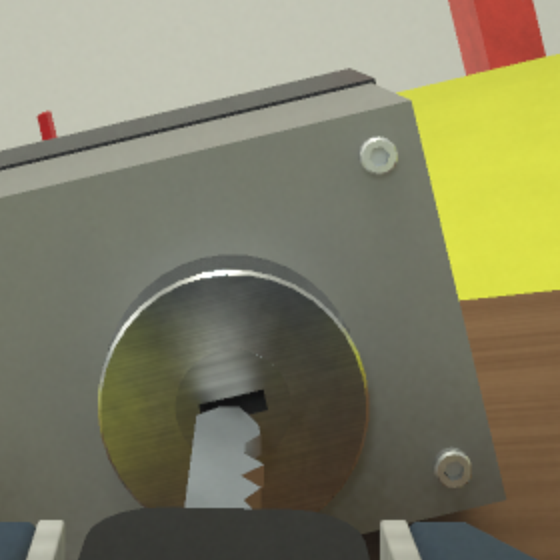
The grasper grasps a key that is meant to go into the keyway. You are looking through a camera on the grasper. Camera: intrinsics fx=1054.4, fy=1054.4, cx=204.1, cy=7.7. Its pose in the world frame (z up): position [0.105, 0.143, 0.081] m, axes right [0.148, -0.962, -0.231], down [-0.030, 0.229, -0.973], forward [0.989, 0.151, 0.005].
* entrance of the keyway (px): (233, 407)
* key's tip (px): (229, 416)
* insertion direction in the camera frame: [0.01, 0.00, 1.00]
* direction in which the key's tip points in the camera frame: [0.04, 0.05, 1.00]
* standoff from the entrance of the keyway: 1.2 mm
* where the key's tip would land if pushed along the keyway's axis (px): (229, 412)
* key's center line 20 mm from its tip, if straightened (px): (233, 498)
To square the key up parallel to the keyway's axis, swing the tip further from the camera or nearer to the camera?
nearer
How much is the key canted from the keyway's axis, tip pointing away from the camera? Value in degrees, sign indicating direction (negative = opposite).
3
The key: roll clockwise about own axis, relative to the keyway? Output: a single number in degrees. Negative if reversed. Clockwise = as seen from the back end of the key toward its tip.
13
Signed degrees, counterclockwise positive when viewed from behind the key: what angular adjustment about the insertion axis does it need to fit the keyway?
+13
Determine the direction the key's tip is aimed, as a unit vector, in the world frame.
[0.99, 0.13, -0.05]
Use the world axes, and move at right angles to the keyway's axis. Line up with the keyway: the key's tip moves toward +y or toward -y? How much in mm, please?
0.5 mm -y
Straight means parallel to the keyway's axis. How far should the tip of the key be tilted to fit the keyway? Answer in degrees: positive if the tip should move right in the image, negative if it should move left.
-2°
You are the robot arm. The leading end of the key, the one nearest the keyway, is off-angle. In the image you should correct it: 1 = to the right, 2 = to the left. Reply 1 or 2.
2
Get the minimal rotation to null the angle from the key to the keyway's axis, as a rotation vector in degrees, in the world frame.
[0, -3, 1]
